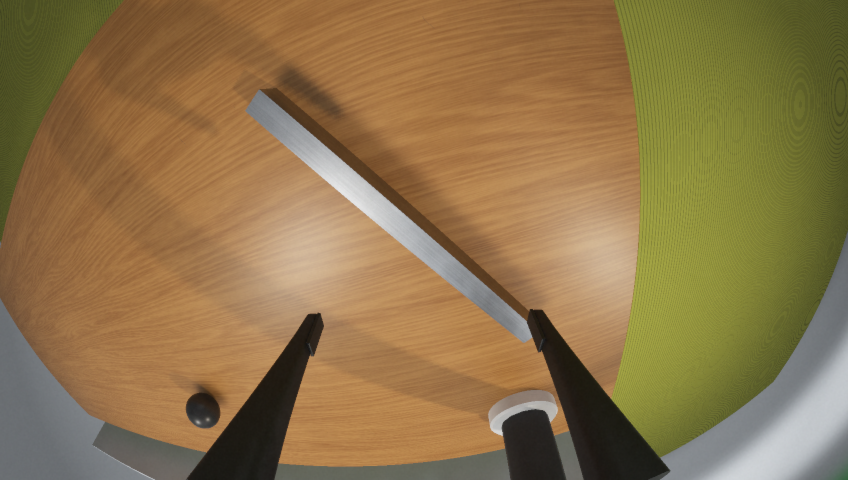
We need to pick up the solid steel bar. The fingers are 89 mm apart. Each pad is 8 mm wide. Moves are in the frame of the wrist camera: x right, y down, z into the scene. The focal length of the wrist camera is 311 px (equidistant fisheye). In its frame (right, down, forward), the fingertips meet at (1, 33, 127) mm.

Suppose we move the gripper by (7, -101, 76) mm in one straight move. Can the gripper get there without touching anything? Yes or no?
No

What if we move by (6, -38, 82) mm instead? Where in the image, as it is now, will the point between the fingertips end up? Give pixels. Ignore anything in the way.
(433, 233)

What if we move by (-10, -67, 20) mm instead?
(403, 169)

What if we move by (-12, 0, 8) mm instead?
(398, 315)

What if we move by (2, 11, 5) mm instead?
(428, 341)

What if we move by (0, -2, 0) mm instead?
(425, 315)

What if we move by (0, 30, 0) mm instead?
(425, 384)

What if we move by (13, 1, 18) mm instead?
(451, 312)

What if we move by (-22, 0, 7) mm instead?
(375, 315)
